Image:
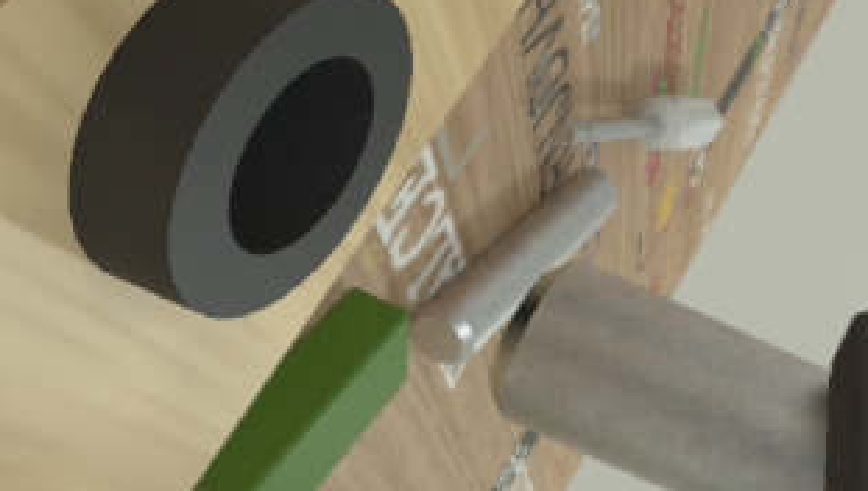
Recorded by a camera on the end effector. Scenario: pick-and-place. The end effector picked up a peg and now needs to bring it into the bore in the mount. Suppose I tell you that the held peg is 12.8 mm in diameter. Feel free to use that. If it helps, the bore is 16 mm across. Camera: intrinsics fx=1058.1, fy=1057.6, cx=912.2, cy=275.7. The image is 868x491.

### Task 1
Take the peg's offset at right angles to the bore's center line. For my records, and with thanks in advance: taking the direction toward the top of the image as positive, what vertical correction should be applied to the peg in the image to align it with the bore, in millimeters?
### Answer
+4.9 mm
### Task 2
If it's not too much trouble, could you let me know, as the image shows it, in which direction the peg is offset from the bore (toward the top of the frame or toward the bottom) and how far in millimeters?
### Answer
Toward the bottom of the frame, 4.9 mm
